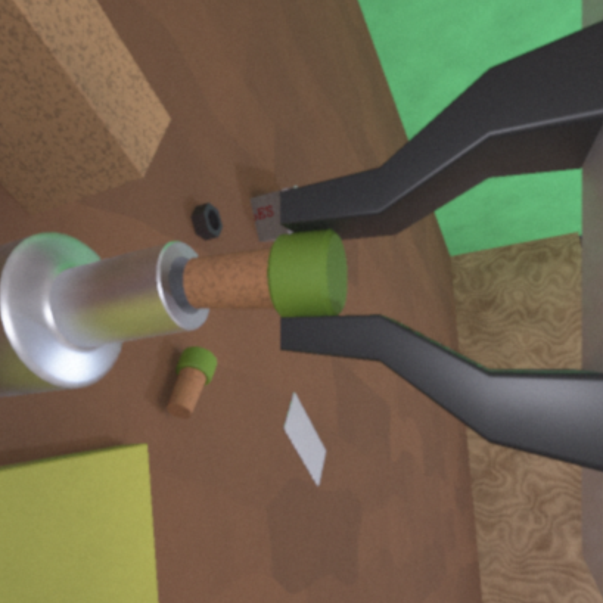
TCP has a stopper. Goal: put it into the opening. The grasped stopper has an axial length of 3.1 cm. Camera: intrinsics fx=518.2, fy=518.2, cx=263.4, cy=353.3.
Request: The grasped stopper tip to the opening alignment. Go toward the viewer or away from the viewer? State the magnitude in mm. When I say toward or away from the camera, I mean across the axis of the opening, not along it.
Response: 0 mm
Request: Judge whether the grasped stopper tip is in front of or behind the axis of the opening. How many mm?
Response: 0 mm
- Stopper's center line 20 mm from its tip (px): [283, 277]
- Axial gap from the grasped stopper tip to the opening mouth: 3 mm
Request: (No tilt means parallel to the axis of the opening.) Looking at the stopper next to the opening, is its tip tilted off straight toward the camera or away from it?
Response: Its tip is tilted off toward the camera.
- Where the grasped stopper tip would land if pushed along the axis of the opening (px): [187, 285]
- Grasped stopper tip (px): [197, 283]
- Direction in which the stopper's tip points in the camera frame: [-0.92, 0.00, 0.40]
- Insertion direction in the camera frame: [-0.89, 0.12, 0.45]
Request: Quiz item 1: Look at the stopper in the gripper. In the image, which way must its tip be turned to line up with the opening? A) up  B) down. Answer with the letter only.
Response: B
